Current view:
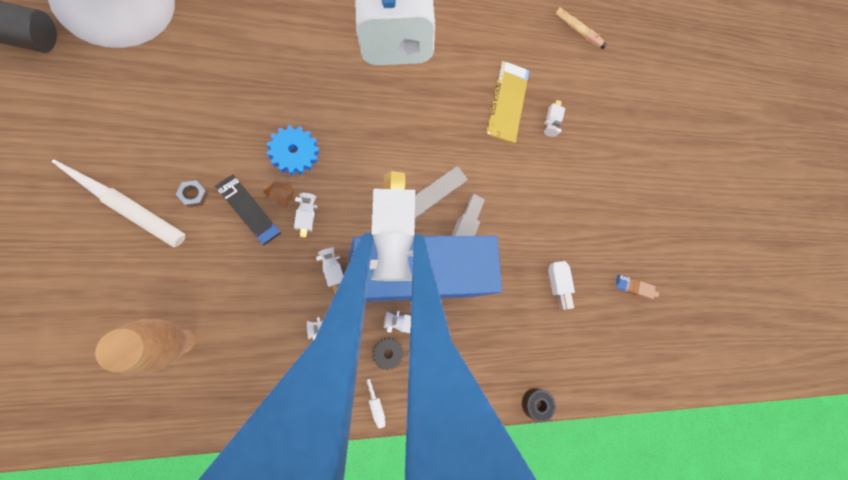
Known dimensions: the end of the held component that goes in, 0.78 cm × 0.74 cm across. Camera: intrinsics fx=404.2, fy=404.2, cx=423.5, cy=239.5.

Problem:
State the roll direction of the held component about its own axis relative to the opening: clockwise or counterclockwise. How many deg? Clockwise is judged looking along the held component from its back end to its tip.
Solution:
0°

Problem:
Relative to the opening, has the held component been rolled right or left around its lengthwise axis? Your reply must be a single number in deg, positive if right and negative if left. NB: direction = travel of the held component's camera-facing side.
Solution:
0

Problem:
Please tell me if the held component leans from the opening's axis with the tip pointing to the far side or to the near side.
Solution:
near side

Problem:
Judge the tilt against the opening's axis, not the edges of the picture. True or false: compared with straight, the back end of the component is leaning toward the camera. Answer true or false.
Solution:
false

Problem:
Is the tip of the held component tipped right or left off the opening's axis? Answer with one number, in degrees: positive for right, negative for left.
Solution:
+5

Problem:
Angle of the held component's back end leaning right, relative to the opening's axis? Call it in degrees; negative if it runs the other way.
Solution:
-5

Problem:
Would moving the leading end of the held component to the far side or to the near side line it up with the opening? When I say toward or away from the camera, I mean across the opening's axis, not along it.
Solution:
near side

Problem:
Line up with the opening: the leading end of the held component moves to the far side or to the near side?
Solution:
near side

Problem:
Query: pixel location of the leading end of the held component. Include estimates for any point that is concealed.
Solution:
(395, 174)

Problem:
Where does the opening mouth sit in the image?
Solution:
(409, 47)

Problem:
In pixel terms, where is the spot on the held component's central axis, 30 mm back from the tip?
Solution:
(392, 257)

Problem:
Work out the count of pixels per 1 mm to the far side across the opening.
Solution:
1.9

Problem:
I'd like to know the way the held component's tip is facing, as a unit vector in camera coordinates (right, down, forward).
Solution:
[0.02, -0.99, 0.16]

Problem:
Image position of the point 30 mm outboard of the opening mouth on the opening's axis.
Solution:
(414, 121)

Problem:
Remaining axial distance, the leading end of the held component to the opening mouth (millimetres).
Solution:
45 mm

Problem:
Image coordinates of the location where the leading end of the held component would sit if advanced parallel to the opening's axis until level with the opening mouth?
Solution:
(389, 64)

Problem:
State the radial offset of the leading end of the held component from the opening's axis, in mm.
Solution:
12 mm
